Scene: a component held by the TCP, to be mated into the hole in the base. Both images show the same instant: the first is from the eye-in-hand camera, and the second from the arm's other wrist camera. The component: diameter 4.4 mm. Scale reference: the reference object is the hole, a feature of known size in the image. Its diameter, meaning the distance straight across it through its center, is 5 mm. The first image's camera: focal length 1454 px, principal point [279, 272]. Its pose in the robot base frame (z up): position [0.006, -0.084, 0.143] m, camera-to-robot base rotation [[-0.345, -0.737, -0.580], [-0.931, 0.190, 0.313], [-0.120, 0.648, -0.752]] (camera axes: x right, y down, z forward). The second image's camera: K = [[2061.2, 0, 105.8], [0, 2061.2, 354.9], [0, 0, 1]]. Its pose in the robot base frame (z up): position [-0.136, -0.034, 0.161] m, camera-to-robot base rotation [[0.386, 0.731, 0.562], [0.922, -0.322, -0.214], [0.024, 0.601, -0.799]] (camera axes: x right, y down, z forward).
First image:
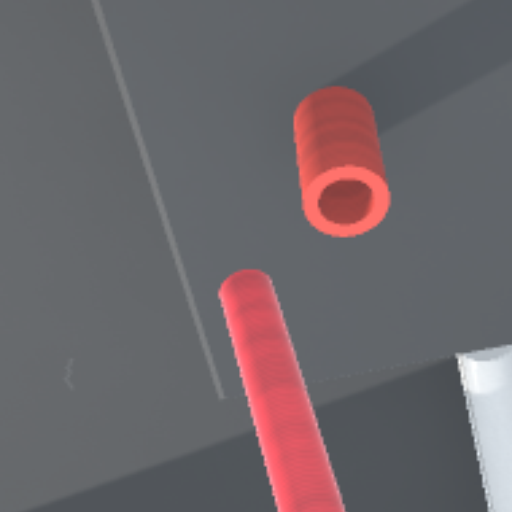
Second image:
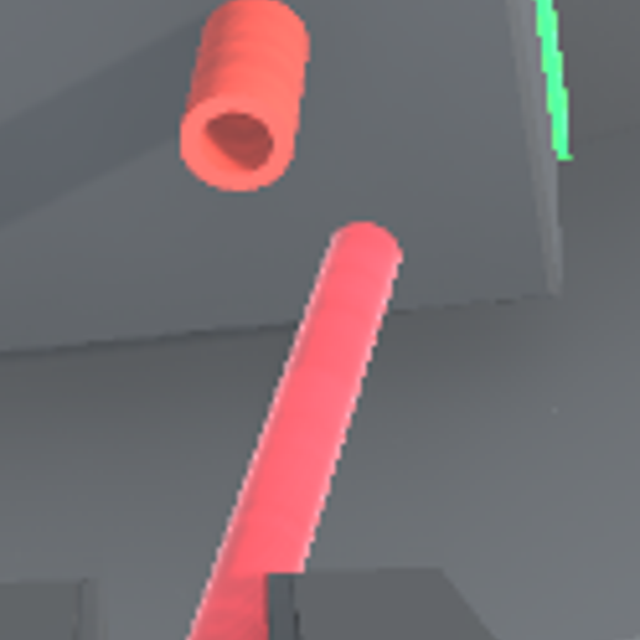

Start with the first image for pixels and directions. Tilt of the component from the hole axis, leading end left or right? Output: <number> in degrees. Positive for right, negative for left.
-8

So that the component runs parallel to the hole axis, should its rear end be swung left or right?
left
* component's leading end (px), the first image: [246, 290]
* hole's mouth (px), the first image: [346, 202]
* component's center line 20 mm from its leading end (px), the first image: [297, 463]
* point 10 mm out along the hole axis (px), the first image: [357, 272]
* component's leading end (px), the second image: [364, 252]
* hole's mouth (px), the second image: [236, 143]
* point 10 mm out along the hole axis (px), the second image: [219, 229]
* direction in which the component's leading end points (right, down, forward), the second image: [0.29, -0.62, 0.73]
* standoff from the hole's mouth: 11.7 mm
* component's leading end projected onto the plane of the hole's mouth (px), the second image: [374, 148]
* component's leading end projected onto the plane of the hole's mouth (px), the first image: [241, 206]

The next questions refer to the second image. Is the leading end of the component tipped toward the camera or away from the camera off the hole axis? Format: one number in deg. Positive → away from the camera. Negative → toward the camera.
-2

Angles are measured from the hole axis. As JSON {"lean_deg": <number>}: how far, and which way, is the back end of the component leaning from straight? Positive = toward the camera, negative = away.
{"lean_deg": -2}

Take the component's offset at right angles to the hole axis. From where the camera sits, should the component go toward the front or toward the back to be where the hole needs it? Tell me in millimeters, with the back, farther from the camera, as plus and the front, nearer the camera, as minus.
+1.0 mm

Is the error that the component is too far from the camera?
No
